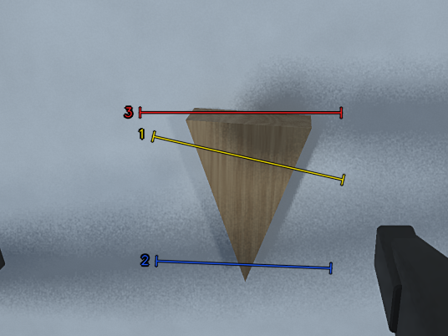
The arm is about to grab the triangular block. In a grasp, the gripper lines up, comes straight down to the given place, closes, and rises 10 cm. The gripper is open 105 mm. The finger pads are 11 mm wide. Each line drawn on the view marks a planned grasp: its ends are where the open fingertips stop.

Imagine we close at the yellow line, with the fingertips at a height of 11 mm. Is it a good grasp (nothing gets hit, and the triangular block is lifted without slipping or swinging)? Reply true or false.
true
